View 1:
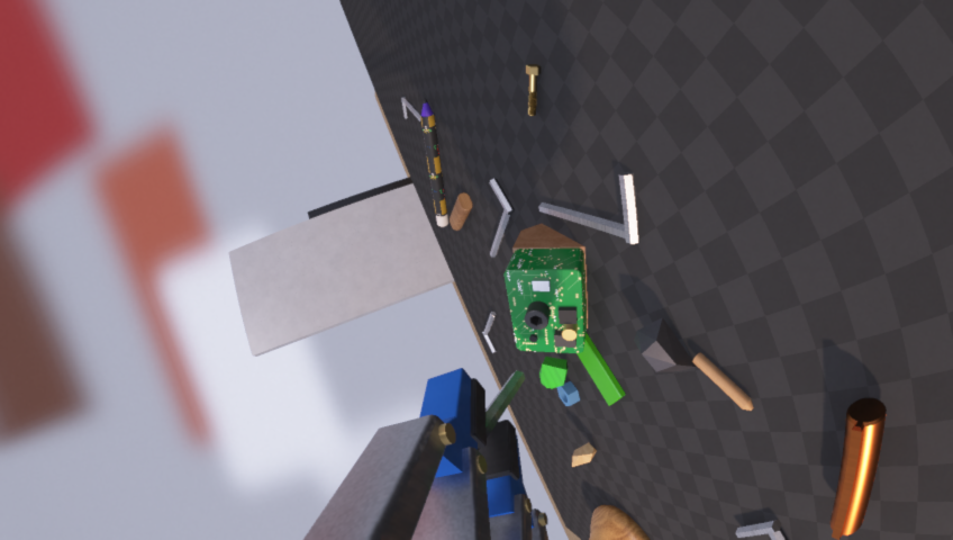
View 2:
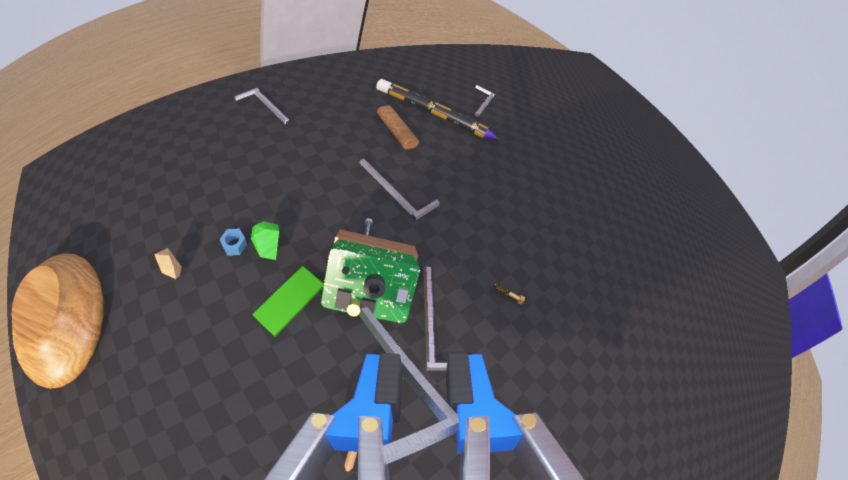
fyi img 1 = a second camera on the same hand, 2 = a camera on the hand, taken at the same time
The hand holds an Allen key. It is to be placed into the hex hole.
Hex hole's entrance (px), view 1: (536, 320)
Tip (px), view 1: (518, 376)
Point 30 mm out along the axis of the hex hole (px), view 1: (522, 365)
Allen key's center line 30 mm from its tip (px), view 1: (497, 406)
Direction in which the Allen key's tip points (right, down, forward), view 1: [0.35, -0.10, 0.93]
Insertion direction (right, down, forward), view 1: [0.31, -0.51, 0.80]
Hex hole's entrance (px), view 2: (374, 289)
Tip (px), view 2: (364, 312)
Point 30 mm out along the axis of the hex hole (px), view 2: (373, 314)
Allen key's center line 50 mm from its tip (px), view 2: (420, 384)
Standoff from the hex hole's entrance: 32.7 mm
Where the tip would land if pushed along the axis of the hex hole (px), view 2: (367, 284)
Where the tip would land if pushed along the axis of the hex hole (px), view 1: (533, 327)
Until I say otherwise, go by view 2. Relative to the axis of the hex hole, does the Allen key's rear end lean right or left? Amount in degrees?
Right, 25°
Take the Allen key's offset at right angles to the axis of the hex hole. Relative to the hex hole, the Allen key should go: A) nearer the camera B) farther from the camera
B
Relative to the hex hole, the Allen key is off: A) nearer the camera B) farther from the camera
A
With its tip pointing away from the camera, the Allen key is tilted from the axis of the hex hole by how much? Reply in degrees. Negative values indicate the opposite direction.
-4
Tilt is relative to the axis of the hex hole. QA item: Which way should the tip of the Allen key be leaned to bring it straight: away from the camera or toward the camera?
The tip should be leaned 4° away from the camera.
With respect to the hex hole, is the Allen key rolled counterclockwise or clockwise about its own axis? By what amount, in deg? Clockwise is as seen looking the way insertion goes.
Counterclockwise, 15°
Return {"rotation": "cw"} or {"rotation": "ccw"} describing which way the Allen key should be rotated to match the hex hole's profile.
{"rotation": "cw"}
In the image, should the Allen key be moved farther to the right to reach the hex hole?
Yes
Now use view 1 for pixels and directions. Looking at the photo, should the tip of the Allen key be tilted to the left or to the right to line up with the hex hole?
To the left.
